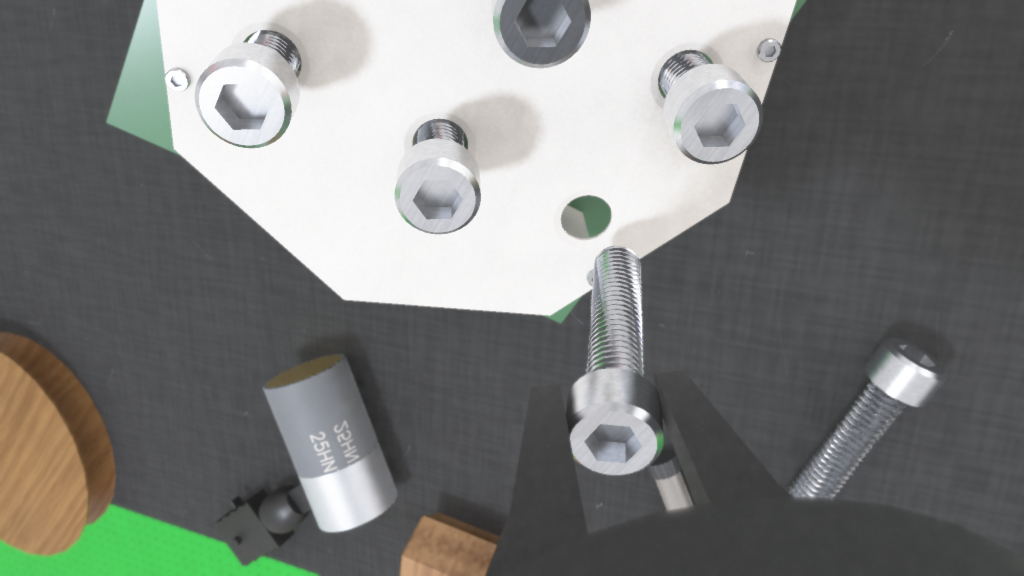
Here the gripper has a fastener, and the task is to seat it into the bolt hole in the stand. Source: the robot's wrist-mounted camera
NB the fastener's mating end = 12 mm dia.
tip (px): (617, 264)
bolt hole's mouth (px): (587, 220)
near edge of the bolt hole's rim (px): (580, 198)
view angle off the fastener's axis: 31°
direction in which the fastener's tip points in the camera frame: [0.13, -0.54, 0.83]
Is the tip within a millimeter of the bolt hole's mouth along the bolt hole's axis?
no
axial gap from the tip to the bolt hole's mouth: 9.7 mm
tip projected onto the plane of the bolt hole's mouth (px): (611, 244)
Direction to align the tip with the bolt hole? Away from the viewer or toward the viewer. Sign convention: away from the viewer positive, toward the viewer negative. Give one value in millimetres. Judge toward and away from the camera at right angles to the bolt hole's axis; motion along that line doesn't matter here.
-9.4
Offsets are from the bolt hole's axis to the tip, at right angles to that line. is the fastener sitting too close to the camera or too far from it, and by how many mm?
too far from the camera, 9.4 mm
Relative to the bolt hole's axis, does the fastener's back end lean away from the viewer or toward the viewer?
toward
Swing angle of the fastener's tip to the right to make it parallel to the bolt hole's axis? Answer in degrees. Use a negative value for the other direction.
-9
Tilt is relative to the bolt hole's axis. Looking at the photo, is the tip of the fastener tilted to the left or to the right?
To the right.
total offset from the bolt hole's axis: 10.4 mm
